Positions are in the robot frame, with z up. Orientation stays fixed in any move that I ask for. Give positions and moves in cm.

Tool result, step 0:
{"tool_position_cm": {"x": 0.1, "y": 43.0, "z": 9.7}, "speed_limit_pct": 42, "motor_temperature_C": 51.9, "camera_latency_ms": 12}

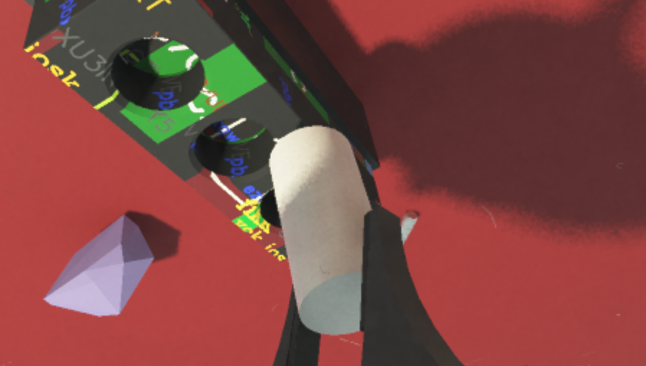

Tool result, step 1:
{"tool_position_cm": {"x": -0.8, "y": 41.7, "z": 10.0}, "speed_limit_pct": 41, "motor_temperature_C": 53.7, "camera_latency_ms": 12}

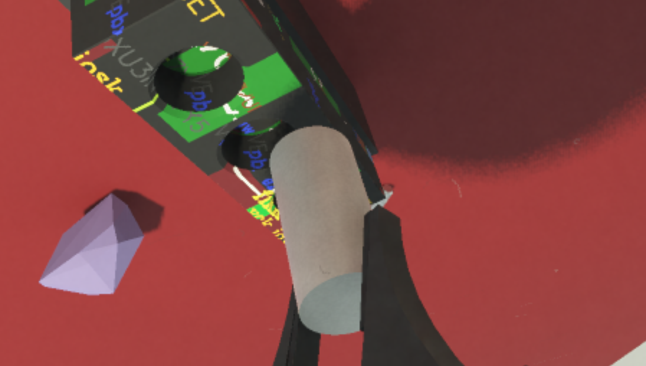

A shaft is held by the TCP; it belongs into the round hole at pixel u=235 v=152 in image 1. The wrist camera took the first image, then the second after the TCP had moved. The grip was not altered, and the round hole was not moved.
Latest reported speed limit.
41%
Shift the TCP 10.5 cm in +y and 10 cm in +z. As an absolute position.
{"x": -0.8, "y": 52.2, "z": 20.0}
